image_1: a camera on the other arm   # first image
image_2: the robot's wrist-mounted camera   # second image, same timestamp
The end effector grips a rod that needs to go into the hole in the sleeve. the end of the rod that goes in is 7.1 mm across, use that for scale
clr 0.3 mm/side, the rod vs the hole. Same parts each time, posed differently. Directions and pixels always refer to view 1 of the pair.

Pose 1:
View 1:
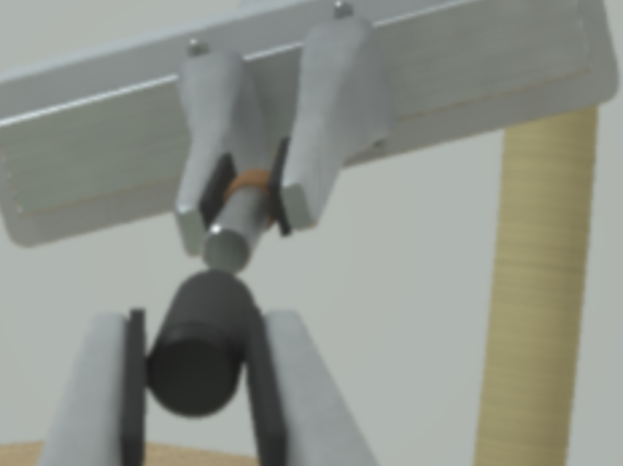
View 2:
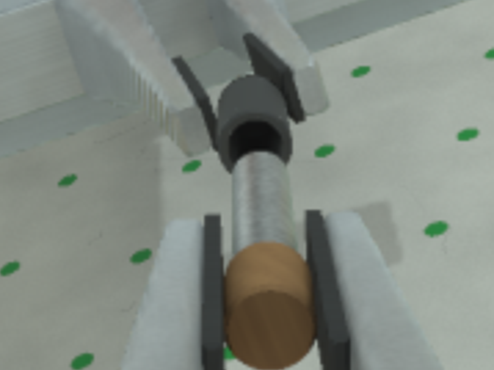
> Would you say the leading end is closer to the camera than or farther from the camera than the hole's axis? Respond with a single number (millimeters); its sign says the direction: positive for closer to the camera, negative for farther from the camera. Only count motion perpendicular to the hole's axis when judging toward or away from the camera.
1.3
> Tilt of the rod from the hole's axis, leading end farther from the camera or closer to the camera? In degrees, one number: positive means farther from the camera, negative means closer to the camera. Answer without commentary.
-2
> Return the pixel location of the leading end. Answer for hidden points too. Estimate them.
(226, 251)
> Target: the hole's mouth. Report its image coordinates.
(214, 309)
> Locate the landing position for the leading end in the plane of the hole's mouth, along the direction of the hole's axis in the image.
(209, 297)
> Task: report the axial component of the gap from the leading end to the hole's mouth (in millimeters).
22.6

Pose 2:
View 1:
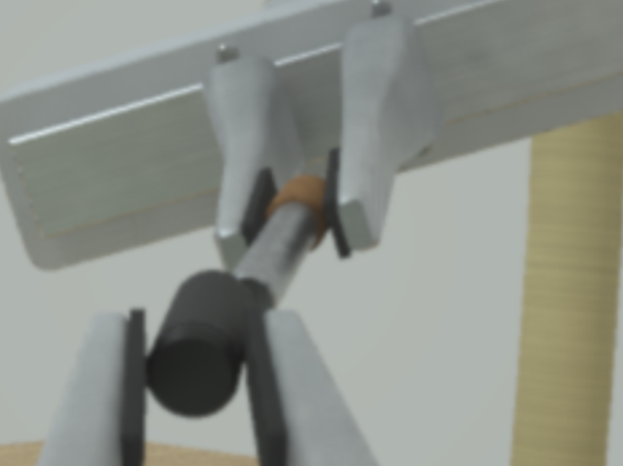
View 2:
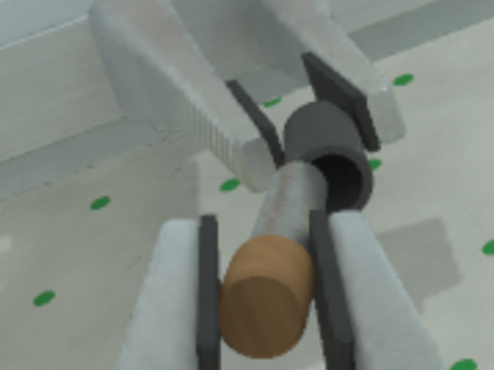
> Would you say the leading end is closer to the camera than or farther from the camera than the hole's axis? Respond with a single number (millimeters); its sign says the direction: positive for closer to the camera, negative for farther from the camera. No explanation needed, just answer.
2.1
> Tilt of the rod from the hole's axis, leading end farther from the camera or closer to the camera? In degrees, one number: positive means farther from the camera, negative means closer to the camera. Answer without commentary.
5
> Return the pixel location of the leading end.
(247, 301)
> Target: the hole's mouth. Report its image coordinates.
(214, 309)
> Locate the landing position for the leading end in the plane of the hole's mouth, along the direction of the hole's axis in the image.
(247, 303)
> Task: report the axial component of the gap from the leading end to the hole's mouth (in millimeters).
0.6
